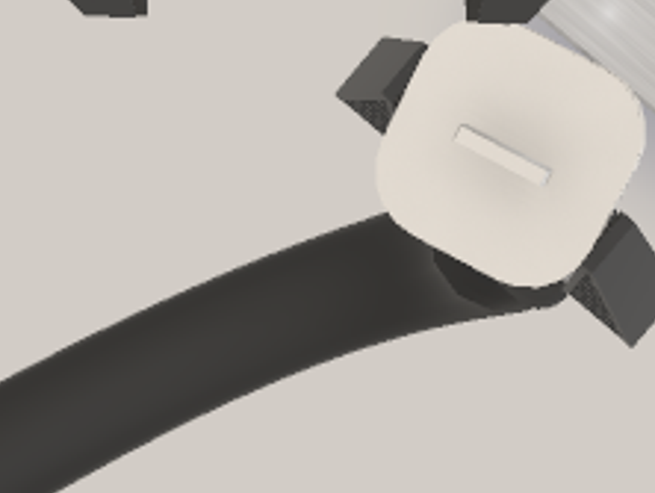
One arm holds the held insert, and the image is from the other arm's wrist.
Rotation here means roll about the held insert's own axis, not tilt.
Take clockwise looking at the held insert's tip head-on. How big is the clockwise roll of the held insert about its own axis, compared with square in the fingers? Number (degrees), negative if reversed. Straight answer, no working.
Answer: -12
